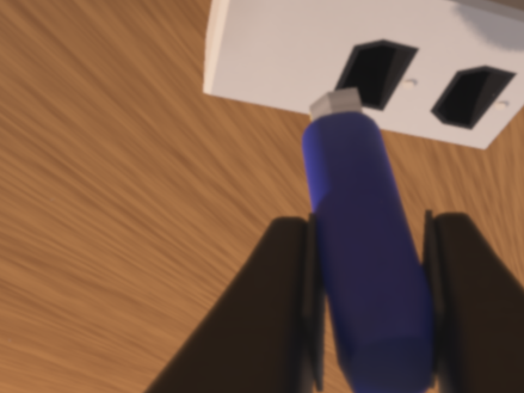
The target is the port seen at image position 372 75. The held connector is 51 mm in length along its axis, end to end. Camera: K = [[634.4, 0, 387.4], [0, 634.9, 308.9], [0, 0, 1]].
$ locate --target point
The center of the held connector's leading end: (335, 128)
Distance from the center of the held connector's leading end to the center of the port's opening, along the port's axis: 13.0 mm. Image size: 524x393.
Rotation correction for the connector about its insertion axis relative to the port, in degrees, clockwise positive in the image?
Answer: +21.3
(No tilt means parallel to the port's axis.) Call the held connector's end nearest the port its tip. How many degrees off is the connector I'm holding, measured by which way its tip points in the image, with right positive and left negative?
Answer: -6.9°
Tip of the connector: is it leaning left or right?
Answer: Left.
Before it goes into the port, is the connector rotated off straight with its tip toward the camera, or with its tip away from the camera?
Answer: It's rotated with its tip away from the camera.
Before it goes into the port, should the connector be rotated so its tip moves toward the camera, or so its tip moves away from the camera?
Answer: It should be rotated so its tip moves toward the camera.
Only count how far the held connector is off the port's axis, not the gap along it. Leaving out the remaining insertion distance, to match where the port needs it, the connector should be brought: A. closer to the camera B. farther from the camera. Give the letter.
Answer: B
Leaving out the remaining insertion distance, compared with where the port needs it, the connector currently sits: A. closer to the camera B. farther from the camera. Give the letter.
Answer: A
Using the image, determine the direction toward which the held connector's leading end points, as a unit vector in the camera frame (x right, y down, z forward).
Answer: [-0.18, -0.75, 0.63]
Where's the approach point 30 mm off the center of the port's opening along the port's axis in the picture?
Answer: (382, 220)
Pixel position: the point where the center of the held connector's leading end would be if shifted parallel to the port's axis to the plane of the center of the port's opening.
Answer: (333, 68)
